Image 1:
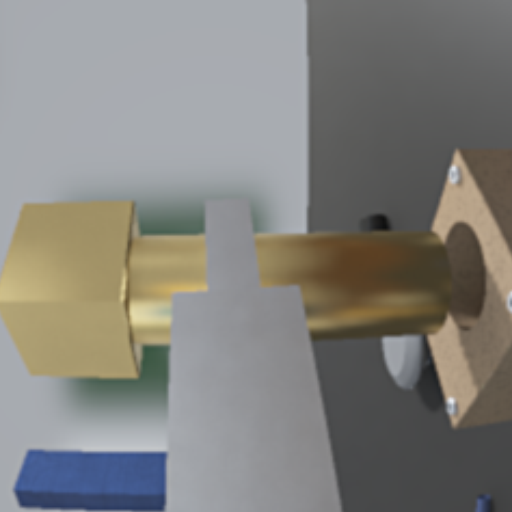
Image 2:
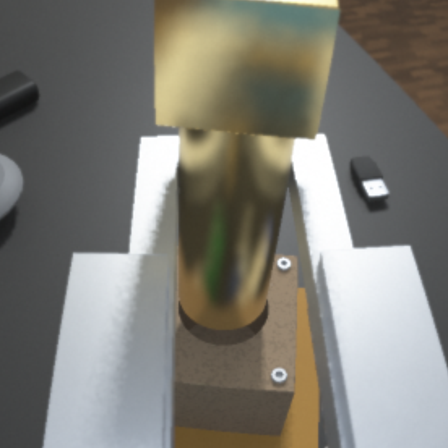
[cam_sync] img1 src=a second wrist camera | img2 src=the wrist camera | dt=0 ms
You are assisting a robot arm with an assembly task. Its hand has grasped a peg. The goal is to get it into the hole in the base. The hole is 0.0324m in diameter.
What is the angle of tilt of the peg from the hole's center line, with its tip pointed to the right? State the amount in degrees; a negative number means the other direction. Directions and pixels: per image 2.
-1.3
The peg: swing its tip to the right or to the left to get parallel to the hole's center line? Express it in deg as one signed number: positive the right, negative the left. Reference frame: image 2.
1.3
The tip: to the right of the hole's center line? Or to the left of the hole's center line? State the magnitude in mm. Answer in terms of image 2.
0.5 mm left
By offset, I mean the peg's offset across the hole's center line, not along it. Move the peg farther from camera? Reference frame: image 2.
Yes
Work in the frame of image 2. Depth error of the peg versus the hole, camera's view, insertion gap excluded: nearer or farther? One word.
nearer
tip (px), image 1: [430, 282]
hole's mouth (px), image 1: [462, 275]
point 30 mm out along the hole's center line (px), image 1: [366, 281]
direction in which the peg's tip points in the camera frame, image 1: [1.00, -0.02, 0.00]
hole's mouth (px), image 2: [223, 306]
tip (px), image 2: [222, 293]
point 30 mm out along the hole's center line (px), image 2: [226, 255]
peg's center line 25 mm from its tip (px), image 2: [227, 247]
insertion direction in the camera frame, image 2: [-0.02, 0.79, 0.61]
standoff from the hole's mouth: 10.5 mm
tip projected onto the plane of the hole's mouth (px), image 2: [221, 309]
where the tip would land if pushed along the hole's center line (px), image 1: [463, 280]
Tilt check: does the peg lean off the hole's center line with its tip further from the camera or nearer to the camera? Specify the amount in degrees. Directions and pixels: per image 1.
0.6 degrees further
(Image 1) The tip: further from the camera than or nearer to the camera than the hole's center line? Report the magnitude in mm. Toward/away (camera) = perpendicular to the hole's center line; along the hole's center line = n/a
0.5 mm nearer
